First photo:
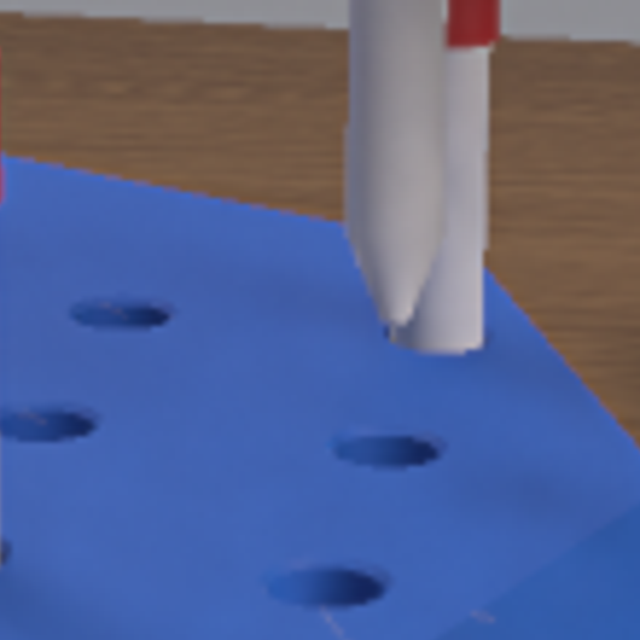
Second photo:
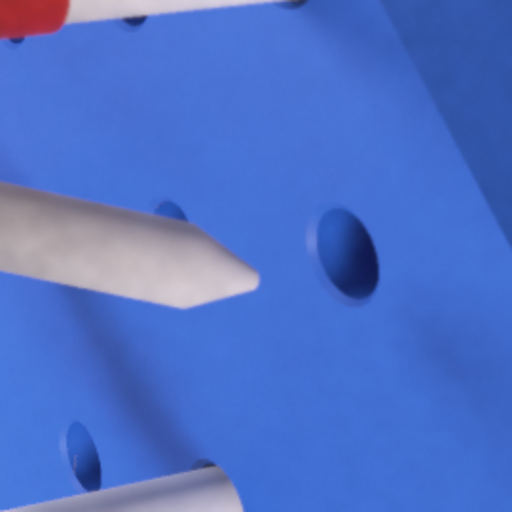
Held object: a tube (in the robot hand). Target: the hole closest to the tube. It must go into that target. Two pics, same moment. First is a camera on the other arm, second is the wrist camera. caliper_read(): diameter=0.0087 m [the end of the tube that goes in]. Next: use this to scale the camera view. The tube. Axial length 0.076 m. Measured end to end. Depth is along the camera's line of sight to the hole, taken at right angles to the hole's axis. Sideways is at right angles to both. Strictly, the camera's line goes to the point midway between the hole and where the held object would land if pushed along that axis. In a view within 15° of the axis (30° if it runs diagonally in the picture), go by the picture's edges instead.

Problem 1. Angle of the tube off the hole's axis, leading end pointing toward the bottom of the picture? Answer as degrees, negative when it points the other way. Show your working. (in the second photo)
Leading end at [252, 279]
20 mm back along its center line: [77, 242]
If it were straight, that would be at [85, 307]
The difference has a component of 66.2 px toward the top of the picture
At about 10.48 px/mm, that's 66.2 / 10.48 = 6.3 mm
Its rear end leans asin(6.3 / 20) = 18° that way, so its leading end points toward the bottom of the picture
Final answer: 18
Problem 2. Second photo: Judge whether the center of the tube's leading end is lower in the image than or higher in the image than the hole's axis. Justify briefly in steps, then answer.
Leading end at [252, 279], hole at [341, 254]
Gap along the axis ≈ 11.9 mm
Pushed straight in, it lands at [346, 263]
Its miss has a component of 9.5 px toward the bottom of the picture
Scale that way ≈ 10.07 px/mm
Offset = 9.5 / 10.07 = 0.9 mm
Final answer: lower
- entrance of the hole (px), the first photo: [387, 445]
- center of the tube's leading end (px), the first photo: [394, 324]
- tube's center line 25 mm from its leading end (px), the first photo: [397, 42]
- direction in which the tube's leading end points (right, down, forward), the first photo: [-0.01, 1.00, 0.01]
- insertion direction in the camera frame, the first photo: [-0.04, 0.94, 0.33]
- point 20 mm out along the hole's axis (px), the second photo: [181, 281]
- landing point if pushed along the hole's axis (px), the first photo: [392, 449]
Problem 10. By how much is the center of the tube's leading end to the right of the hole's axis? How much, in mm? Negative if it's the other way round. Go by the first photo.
0.4
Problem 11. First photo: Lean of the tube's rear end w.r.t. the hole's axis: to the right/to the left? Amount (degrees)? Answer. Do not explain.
left, 1°
